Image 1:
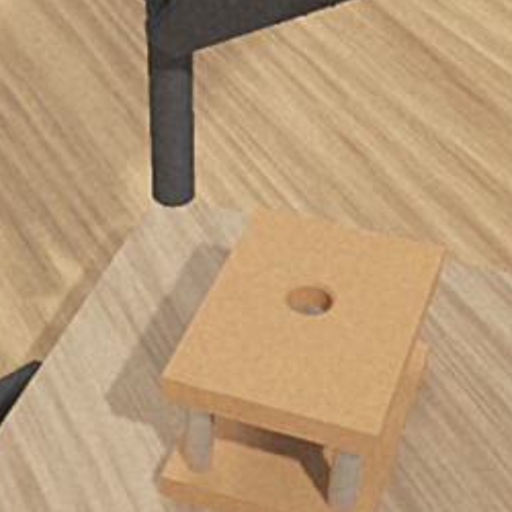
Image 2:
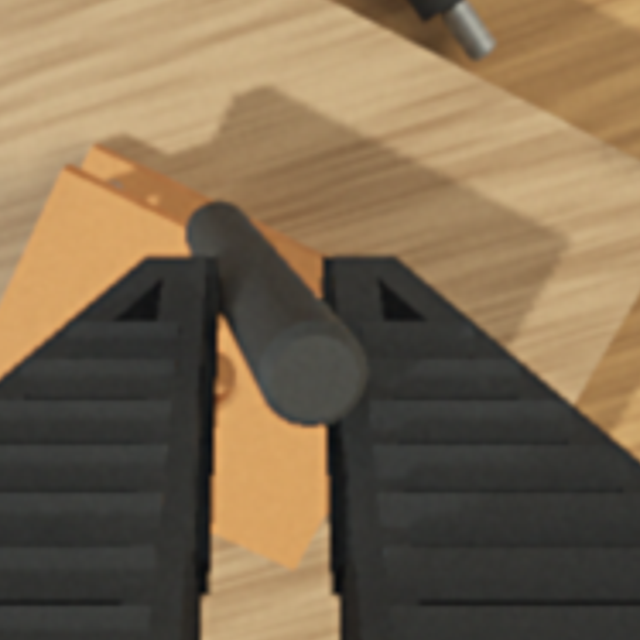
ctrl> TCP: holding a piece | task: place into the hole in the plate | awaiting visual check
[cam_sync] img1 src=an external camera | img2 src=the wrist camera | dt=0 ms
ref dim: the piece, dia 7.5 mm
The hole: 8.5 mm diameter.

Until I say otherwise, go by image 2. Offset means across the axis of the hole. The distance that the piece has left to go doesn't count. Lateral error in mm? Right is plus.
3 mm

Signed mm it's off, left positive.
-3 mm
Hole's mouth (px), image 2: (205, 379)
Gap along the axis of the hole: 0.022 m

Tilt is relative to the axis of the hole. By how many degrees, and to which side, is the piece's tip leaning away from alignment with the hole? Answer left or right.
10 degrees, left

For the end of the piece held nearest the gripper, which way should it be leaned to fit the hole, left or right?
left

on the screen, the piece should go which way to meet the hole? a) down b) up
a
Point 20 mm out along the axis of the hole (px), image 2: (196, 433)
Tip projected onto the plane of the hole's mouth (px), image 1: (173, 295)
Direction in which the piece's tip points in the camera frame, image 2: [-0.17, -0.21, 0.96]
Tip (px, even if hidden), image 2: (217, 232)
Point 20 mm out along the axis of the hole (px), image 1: (316, 209)
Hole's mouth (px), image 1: (309, 297)
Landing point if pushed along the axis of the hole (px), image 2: (224, 200)
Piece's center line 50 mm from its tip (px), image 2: (303, 360)
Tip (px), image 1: (173, 199)
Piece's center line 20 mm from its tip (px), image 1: (171, 92)

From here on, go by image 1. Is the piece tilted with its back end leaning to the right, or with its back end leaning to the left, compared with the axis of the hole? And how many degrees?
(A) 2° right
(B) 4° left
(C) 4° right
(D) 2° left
D
